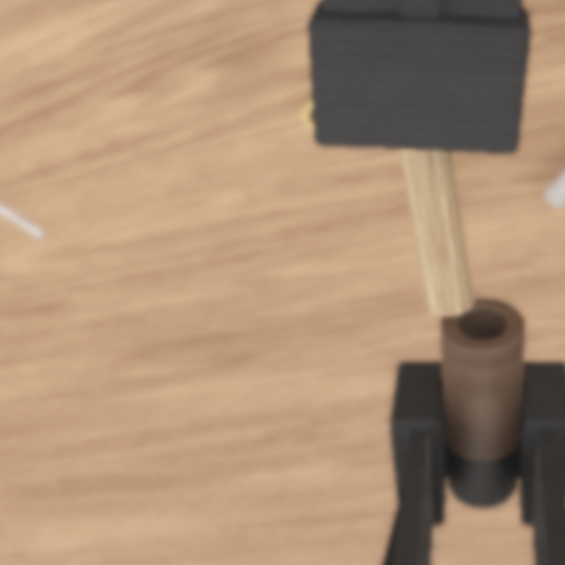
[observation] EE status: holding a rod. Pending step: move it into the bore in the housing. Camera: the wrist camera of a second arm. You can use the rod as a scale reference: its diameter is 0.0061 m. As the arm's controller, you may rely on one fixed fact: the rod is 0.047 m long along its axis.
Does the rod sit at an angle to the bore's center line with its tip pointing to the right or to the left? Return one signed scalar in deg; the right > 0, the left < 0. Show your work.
Tip at (450, 303)
10 mm back along its center line: (439, 233)
If it were straight, that would be at (448, 237)
The difference has a component of 9.7 px to the left
At about 8.37 px/mm, that's 9.7 / 8.37 = 1.2 mm
Its rear end leans asin(1.2 / 10) = 7° that way, so its tip points to the right
Answer: 7
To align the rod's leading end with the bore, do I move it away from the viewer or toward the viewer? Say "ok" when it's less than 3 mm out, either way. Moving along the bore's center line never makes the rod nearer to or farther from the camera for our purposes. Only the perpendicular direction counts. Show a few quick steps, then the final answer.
Tip at (450, 303), bore at (482, 322)
Gap along the axis ≈ 4.1 mm
Pushed straight in, it lands at (451, 328)
Its miss has a component of 5.4 px toward the viewer
Scale that way ≈ 4.97 px/mm
Offset = 5.4 / 4.97 = 1.1 mm
Answer: ok
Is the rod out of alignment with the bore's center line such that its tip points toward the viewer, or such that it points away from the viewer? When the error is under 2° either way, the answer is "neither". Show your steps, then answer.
Tip at (450, 303)
10 mm back along its center line: (439, 233)
If it were straight, that would be at (448, 237)
The difference has a component of 5.9 px away from the viewer
At about 4.66 px/mm, that's 5.9 / 4.66 = 1.3 mm
Its rear end leans asin(1.3 / 10) = 7° that way, so its tip points toward the viewer
Answer: Toward
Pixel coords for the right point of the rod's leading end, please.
(474, 300)
